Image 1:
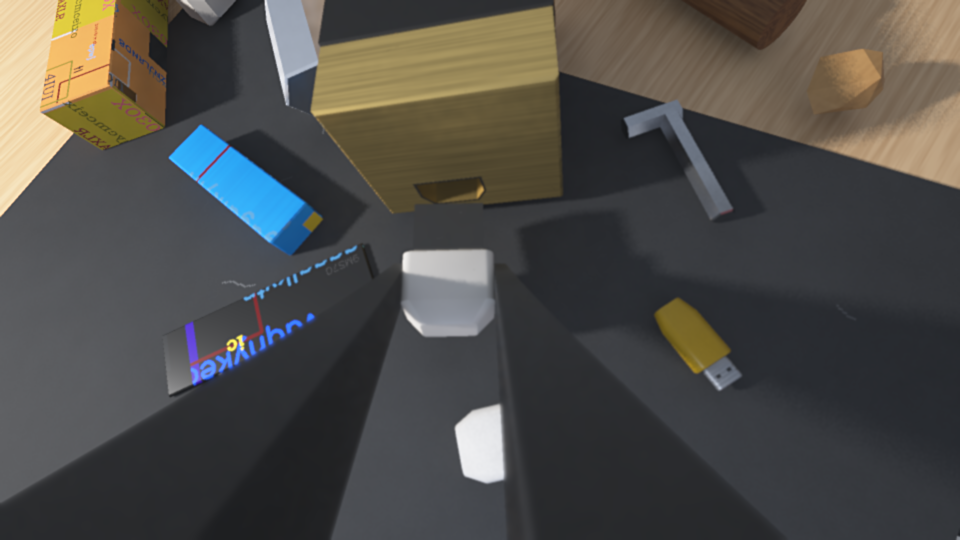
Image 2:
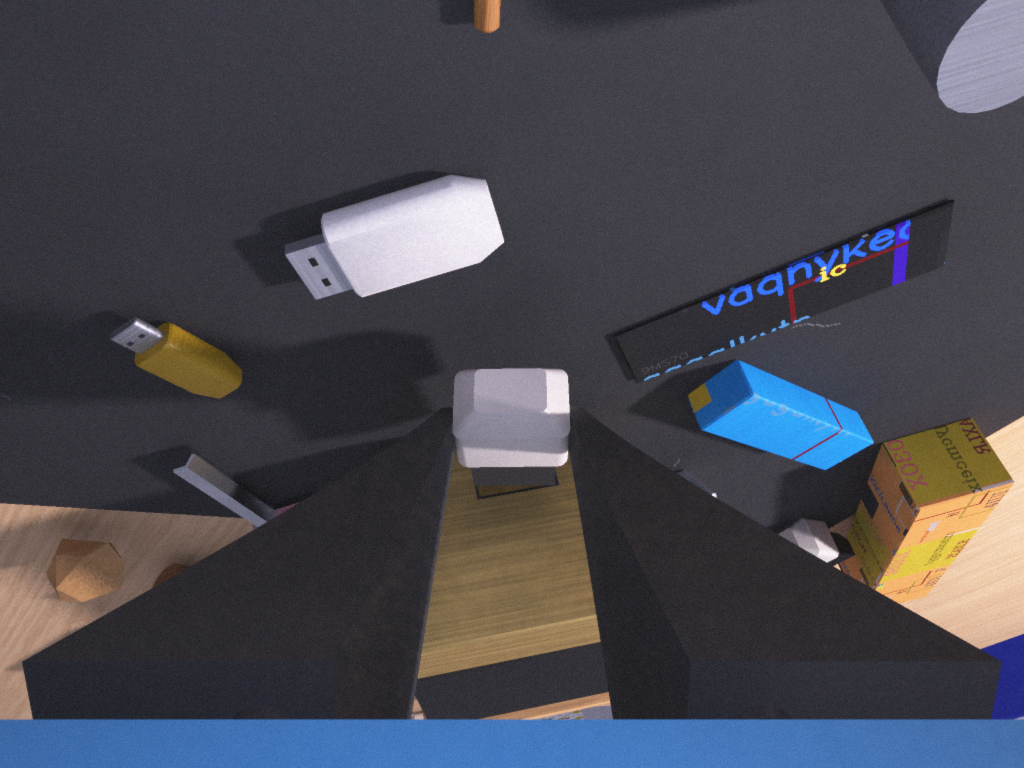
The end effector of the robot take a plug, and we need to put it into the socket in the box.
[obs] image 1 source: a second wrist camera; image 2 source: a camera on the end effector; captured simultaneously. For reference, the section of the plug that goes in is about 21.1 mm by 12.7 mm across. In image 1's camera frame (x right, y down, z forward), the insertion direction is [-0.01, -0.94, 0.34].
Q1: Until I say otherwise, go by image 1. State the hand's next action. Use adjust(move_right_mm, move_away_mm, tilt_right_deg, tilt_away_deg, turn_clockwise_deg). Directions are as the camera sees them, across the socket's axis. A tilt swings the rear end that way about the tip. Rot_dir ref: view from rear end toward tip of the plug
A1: adjust(0.5, 4.0, 0, 5, -11)
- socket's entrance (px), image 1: (452, 191)
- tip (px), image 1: (450, 214)
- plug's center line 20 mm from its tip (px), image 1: (449, 270)
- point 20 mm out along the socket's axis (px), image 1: (451, 245)
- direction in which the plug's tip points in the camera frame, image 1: [-0.02, -0.91, 0.42]
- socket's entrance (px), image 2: (513, 469)
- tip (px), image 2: (514, 463)
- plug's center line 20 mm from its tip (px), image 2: (512, 429)
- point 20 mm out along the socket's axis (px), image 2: (513, 432)
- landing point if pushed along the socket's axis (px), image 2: (514, 482)
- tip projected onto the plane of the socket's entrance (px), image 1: (450, 185)

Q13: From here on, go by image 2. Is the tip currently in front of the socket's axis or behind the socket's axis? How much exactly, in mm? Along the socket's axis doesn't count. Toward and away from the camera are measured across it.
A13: 4 mm in front

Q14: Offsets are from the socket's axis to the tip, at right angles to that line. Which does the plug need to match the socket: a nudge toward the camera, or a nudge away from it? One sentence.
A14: It needs a nudge away from the camera.

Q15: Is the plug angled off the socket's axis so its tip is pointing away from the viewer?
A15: yes

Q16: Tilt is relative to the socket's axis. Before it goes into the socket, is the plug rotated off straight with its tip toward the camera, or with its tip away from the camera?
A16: It's rotated with its tip away from the camera.
